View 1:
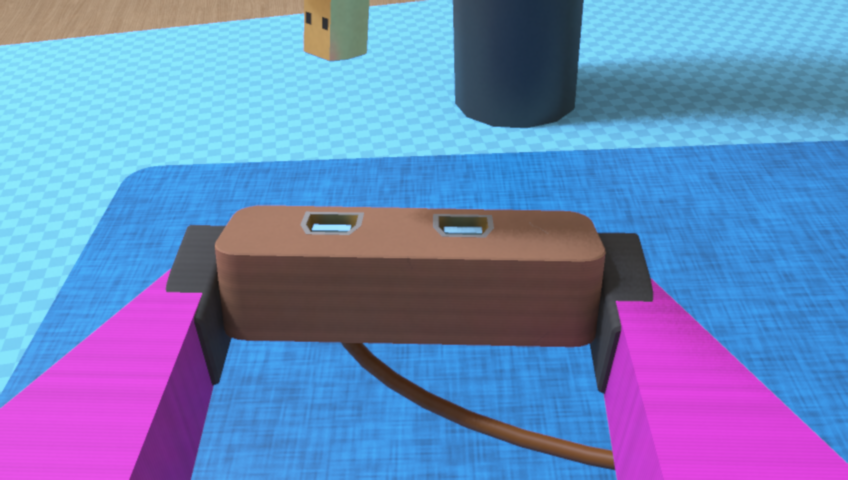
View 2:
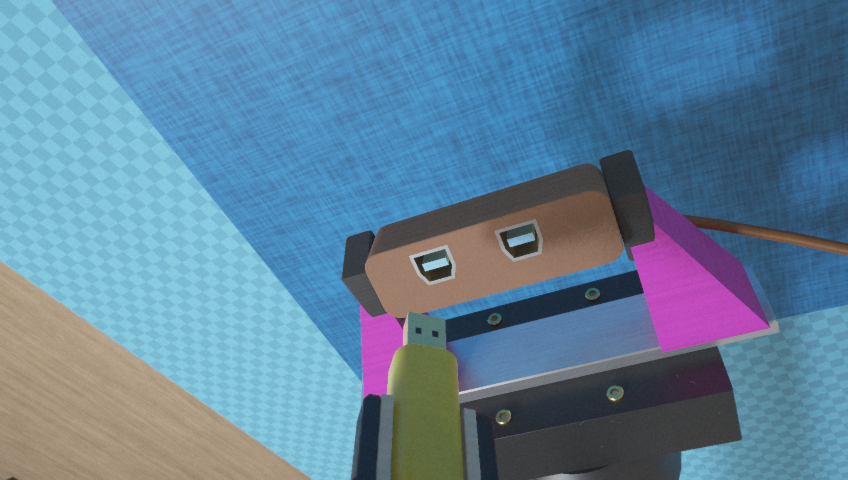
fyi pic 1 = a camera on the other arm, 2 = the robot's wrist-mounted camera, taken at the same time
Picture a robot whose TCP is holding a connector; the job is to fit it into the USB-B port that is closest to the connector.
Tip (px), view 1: [332, 52]
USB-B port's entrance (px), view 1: [331, 223]
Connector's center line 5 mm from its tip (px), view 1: [333, 21]
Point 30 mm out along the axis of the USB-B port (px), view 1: [323, 46]
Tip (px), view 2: [422, 326]
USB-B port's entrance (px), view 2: [434, 266]
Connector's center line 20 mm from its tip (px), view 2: [422, 397]
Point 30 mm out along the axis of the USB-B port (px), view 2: [420, 339]
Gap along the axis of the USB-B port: 29 mm
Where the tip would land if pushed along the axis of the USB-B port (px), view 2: [436, 258]
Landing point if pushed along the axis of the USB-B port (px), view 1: [339, 218]
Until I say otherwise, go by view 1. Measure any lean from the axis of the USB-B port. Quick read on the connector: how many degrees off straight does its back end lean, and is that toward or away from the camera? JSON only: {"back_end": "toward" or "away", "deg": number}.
{"back_end": "toward", "deg": 7}
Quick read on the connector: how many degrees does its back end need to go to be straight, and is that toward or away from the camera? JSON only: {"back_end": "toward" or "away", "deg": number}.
{"back_end": "away", "deg": 7}
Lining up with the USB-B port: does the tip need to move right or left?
Left
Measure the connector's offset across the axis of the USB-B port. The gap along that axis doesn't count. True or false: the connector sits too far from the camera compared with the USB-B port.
True
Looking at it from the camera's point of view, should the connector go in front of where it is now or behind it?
front
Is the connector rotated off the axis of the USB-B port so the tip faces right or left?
Left
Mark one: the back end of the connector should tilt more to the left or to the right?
left
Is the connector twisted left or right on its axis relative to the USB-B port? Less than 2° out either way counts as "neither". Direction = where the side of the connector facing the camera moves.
Left
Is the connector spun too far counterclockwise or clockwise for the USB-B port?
Clockwise
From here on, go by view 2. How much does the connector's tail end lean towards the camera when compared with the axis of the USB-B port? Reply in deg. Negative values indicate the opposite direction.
-4
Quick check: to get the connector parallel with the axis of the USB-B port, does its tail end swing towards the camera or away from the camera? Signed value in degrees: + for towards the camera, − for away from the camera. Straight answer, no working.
4
